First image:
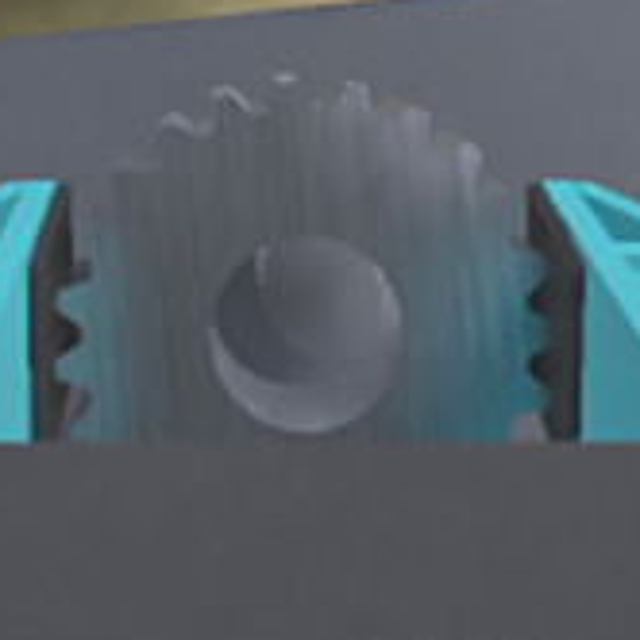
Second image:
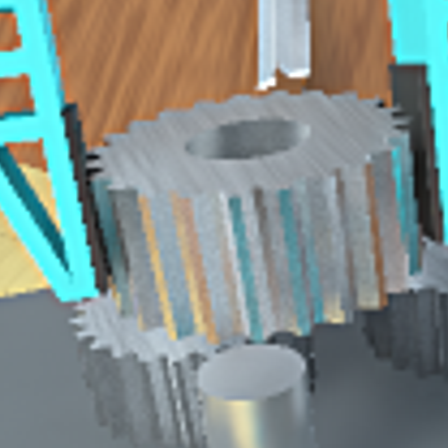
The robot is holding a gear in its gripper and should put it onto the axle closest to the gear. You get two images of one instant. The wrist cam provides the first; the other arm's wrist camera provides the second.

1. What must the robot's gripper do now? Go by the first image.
Tilt the gear's rear end 3.2° toward the top of the picture, pivoting on its leading end. Move the gear 4.2 mm to the right. Then slide it straight on.

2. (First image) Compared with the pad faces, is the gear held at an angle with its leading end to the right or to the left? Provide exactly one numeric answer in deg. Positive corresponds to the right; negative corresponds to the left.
-1.6

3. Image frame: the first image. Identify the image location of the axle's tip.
(336,282)

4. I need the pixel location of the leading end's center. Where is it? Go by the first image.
(295,299)

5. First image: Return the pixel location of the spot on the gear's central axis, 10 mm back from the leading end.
(302,319)

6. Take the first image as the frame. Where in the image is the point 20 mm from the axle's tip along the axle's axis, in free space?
(351,304)

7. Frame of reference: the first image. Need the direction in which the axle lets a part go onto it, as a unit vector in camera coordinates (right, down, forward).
[-0.01, 0.12, 0.99]

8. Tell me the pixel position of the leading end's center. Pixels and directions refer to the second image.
(269,272)

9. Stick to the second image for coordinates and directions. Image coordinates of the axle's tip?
(250,371)

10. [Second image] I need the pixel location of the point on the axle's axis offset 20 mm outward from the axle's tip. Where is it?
(227,224)

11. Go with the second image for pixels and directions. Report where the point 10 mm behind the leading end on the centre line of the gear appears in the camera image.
(256,193)

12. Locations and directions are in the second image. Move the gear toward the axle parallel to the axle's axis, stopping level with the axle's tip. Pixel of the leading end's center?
(282,364)

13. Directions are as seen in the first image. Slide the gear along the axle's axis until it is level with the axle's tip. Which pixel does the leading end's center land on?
(290,285)

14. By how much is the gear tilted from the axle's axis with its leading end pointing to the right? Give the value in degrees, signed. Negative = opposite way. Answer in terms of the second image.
1.0

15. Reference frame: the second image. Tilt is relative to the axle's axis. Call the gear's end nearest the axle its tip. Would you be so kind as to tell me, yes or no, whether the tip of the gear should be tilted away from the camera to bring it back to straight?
Yes
